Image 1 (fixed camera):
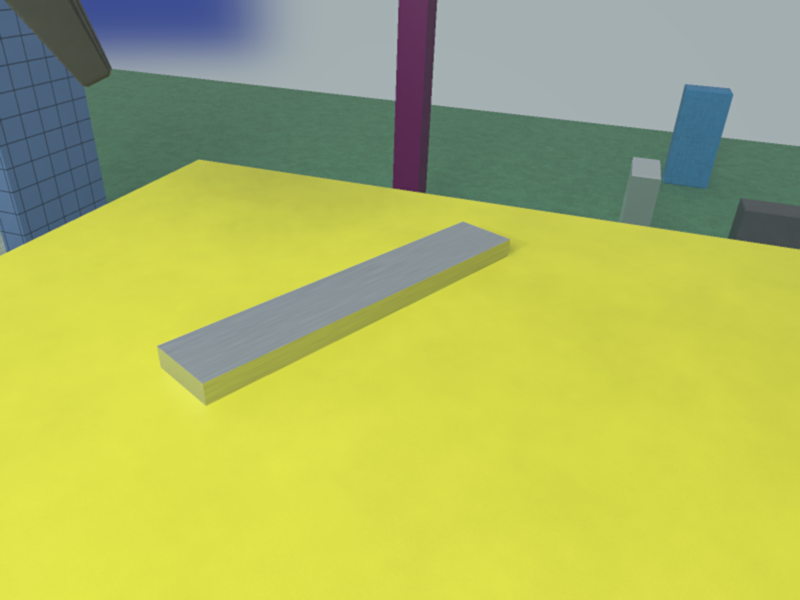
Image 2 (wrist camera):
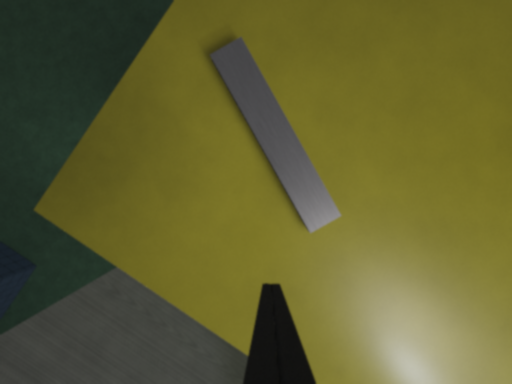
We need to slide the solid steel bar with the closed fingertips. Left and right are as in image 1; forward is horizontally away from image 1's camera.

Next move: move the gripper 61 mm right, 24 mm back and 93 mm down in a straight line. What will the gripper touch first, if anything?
Nothing
